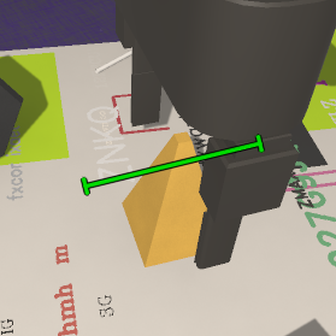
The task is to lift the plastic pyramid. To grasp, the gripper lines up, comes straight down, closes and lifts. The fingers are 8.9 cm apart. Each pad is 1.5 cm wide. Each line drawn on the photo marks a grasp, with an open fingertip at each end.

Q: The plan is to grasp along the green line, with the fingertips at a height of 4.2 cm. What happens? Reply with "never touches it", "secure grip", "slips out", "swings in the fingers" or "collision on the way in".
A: secure grip
